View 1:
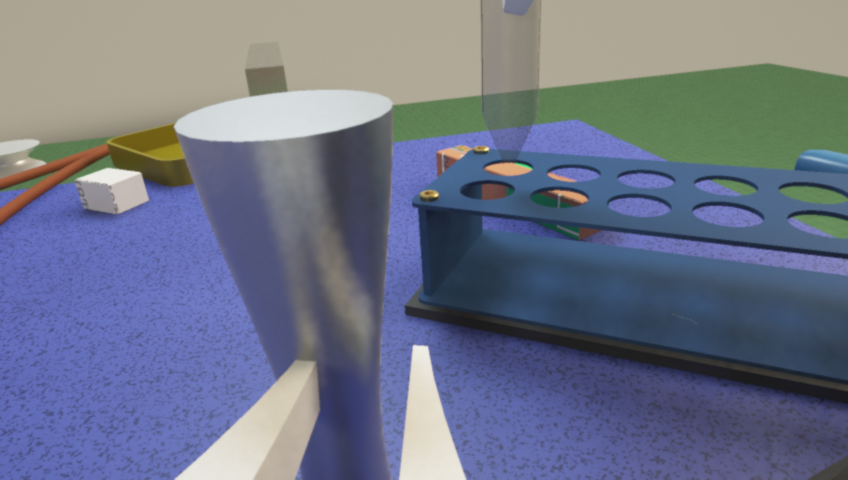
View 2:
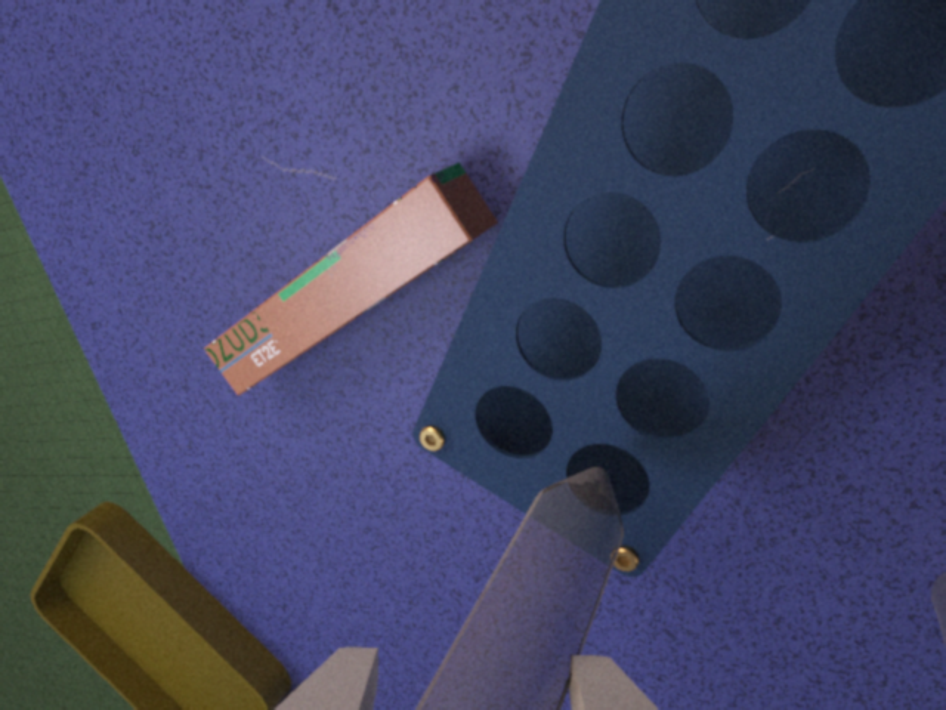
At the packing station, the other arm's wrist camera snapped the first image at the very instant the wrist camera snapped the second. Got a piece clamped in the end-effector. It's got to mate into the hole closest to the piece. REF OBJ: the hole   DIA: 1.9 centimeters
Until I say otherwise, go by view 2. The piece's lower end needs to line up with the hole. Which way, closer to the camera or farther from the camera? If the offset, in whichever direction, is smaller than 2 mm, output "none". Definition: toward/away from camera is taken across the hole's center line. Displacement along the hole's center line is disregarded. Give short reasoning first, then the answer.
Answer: View 2: tip at [598, 476], hole at [607, 480]
View 1: tip at [509, 161], hole at [487, 189]
Let g be the gap along the axis, d the offset away from view 2's camera, and s the offset to the right in view 2
s ≈ -2.0 mm
In view 2 it looks 0.0 mm out along the axis: 0.6 g + 0.8 d + 0.01 s = 0.0
In view 1 it looks 9.3 mm out along the axis: 0.93 g + 0.07 d - 0.35 s = 9.3
Solving: g = 9.8 mm, d = -7.3 mm
Final answer: Farther
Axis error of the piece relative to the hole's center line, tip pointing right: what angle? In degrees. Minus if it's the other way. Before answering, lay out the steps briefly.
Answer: Tip at [598, 476]
50 mm back along its center line: [514, 657]
If it were straight, that would be at [514, 657]
The difference has a component of 0.0 px right
At about 6.83 px/mm, that's 0.0 / 6.83 = 0.0 mm
Its back end leans asin(0.0 / 50) = 0° that way
Final answer: 0
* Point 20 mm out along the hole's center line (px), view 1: [486, 132]
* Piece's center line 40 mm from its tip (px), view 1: [510, 34]
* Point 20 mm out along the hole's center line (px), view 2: [582, 534]
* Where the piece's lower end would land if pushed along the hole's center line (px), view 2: [609, 452]
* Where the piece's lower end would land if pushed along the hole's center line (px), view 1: [509, 188]
